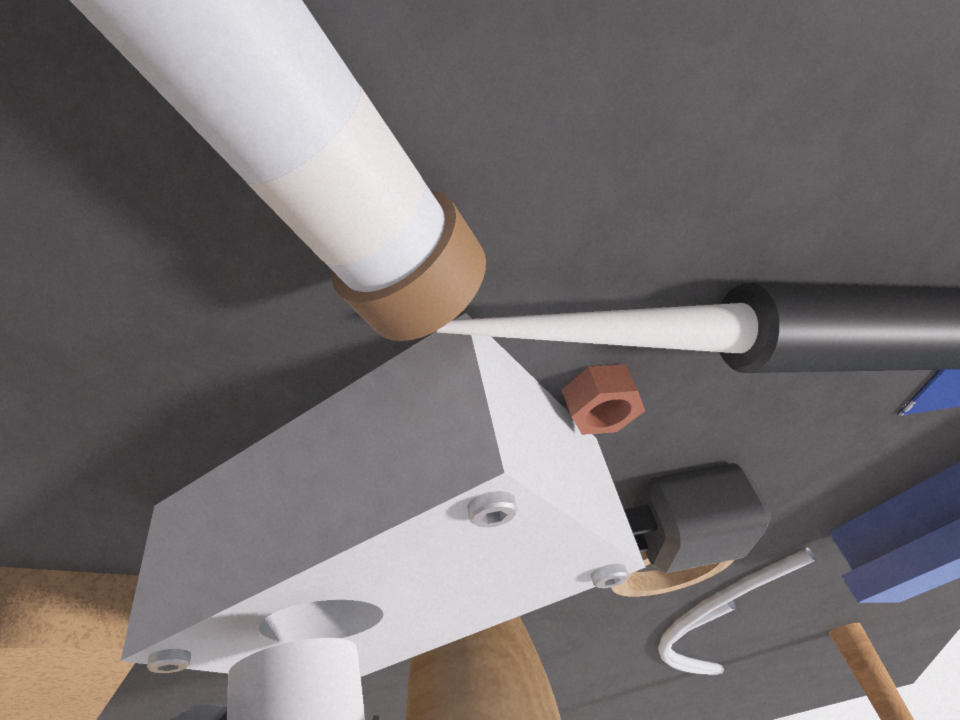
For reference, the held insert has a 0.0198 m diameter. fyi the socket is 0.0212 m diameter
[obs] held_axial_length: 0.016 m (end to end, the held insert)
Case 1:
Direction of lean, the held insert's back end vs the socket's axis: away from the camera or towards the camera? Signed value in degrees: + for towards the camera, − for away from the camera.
1
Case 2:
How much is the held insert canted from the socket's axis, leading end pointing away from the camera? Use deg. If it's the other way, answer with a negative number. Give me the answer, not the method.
1
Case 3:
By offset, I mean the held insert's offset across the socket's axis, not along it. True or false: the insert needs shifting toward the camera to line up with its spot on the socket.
False
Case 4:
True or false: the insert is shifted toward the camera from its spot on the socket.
True
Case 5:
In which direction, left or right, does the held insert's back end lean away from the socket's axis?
right
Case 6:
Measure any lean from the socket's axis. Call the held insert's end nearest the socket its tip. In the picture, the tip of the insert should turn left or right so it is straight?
right
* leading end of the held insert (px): [294, 662]
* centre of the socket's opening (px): [322, 622]
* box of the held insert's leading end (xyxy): [228, 638, 356, 684]
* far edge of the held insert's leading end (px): [295, 680]
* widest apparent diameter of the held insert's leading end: 131 px
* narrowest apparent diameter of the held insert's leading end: 38 px
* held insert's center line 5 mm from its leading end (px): [296, 696]
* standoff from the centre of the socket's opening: 6.8 mm
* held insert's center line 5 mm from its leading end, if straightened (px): [293, 697]
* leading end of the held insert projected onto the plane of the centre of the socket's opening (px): [296, 618]
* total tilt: 5°
